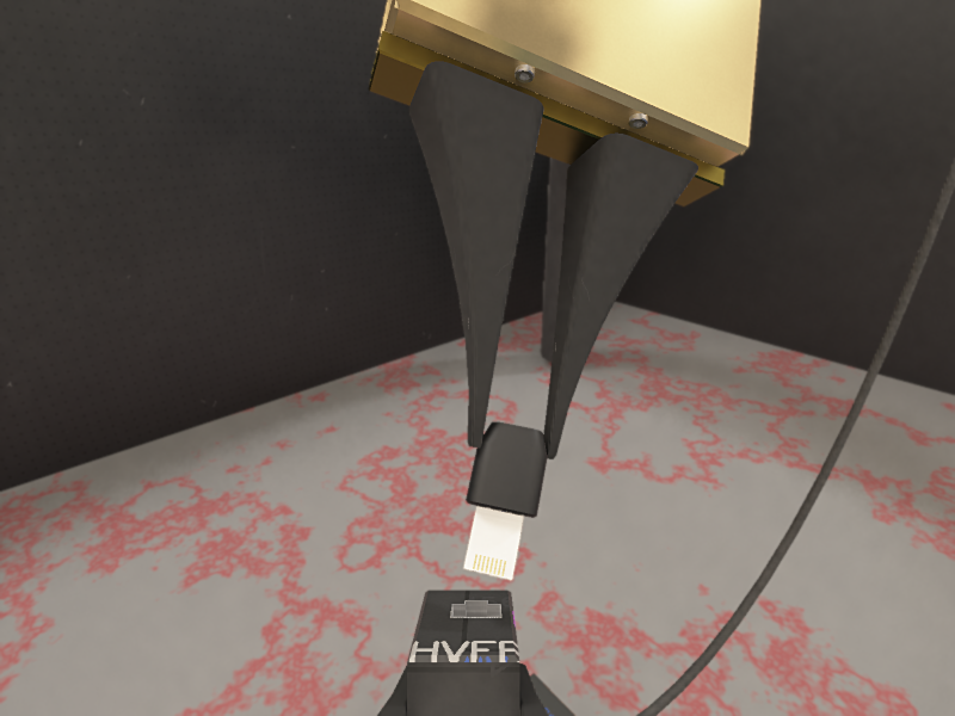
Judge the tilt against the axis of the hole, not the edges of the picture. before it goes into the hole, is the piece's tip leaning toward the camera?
yes

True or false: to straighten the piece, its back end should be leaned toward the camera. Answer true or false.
true

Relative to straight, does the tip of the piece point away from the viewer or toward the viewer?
toward

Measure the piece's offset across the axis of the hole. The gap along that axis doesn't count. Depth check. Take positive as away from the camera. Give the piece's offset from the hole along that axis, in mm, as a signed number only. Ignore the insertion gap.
-8.2

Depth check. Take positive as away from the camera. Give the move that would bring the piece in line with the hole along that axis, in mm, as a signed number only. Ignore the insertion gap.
+8.2

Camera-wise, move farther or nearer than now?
Farther

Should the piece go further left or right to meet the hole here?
left

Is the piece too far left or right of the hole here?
right

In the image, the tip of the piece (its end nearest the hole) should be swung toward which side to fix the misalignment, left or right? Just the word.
right
